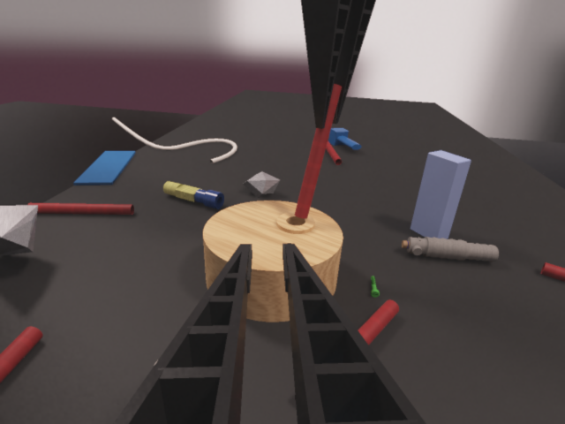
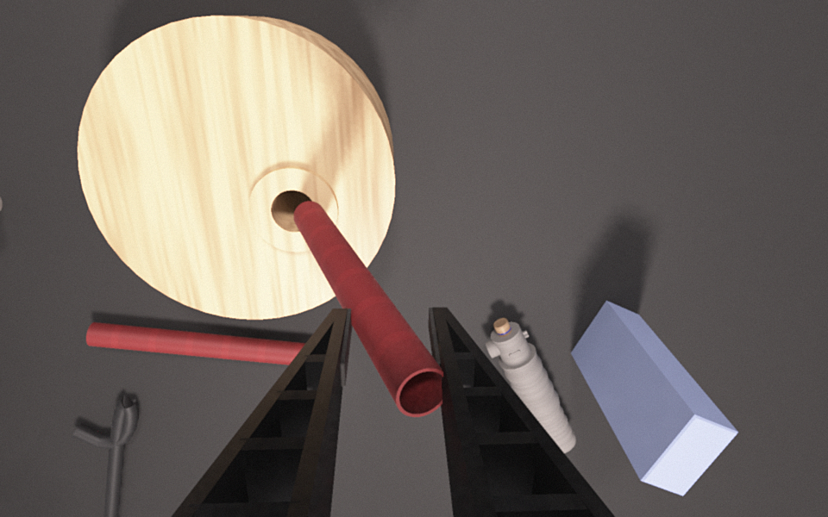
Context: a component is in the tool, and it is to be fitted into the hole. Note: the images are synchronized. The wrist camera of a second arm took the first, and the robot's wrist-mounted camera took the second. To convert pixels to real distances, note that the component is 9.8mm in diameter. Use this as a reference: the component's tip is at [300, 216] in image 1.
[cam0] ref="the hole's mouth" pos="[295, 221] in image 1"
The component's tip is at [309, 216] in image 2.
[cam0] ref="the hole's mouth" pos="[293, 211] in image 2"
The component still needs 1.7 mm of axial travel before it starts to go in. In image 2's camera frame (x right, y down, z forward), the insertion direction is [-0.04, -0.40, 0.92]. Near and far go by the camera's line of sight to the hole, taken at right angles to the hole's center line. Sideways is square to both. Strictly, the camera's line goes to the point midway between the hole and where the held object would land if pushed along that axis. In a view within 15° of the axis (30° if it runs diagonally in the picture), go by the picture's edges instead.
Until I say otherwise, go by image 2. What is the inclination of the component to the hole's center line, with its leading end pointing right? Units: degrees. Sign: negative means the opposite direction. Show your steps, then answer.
Leading end at [309, 216]
50 mm back along its center line: [353, 284]
If it were straight, that would be at [280, 288]
The difference has a component of 65.0 px right
At about 4.36 px/mm, that's 65.0 / 4.36 = 14.9 mm
Its rear end leans asin(14.9 / 50) = 17° that way, so its leading end points left
Answer: -17
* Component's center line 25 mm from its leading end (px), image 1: [309, 183]
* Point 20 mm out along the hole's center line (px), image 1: [297, 195]
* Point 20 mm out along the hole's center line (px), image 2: [282, 234]
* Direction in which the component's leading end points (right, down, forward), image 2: [-0.37, -0.39, 0.85]
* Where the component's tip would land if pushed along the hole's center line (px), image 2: [310, 214]
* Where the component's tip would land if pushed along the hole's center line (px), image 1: [300, 218]
